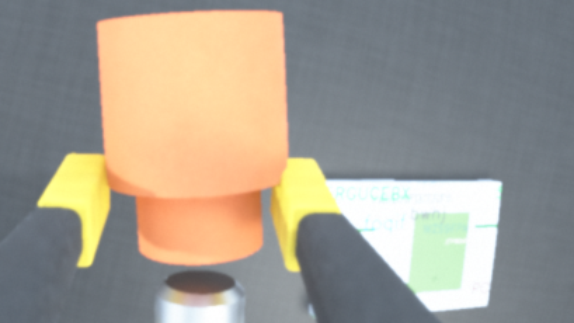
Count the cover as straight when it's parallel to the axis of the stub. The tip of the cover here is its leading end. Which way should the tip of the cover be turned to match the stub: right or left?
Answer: Left

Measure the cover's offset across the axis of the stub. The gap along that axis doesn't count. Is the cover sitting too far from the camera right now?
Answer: No

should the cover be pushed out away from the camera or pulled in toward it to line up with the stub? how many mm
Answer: pushed out away from the camera, 2.3 mm
